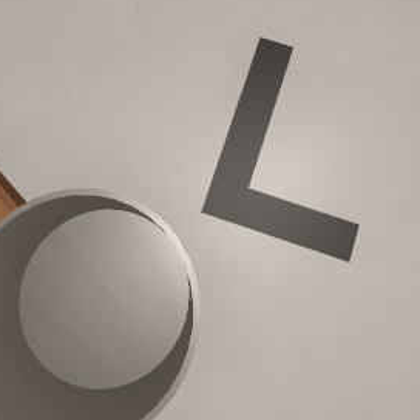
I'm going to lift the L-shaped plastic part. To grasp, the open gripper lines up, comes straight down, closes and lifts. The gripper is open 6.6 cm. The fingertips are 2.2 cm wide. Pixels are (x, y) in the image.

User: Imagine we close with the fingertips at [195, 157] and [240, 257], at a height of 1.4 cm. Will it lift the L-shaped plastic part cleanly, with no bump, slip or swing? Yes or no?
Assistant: No
